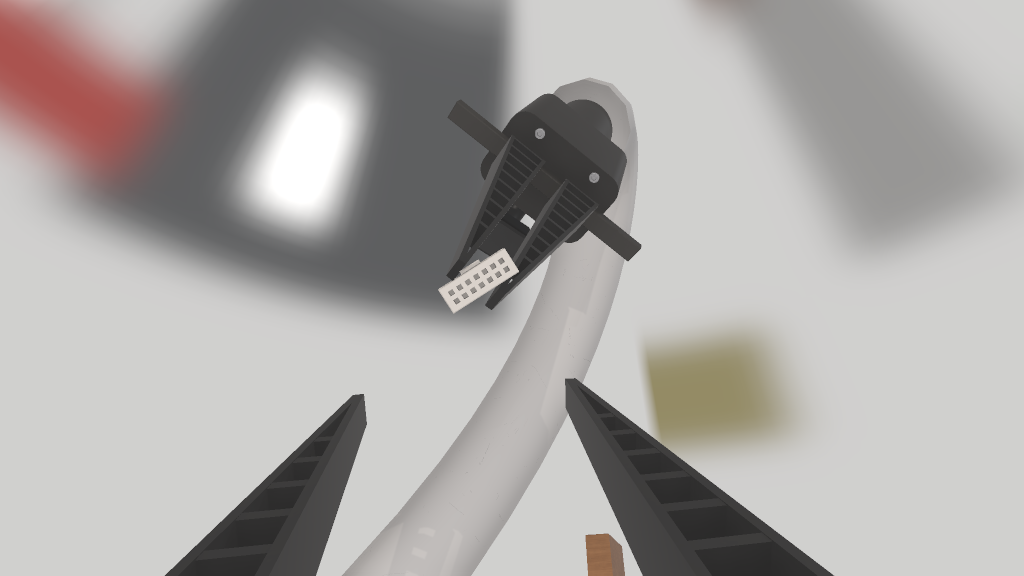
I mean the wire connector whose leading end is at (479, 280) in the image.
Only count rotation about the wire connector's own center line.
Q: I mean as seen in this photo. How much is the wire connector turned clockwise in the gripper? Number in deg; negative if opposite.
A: +20
